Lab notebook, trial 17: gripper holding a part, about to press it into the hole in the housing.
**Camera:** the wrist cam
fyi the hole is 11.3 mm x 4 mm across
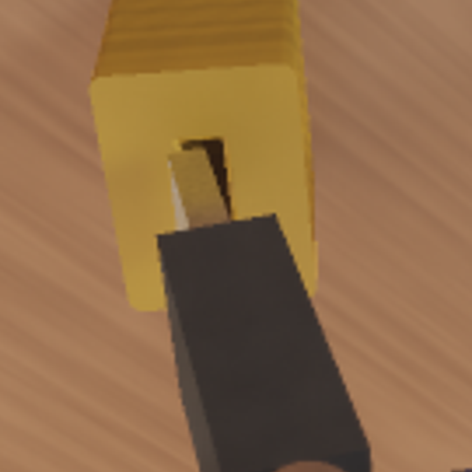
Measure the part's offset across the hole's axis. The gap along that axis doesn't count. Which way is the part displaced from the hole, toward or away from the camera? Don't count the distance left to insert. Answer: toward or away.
toward
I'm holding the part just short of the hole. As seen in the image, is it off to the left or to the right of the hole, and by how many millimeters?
To the left, 2 mm
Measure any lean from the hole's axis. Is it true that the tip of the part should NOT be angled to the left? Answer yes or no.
yes
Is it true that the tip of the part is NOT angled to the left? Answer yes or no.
no
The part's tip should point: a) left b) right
b
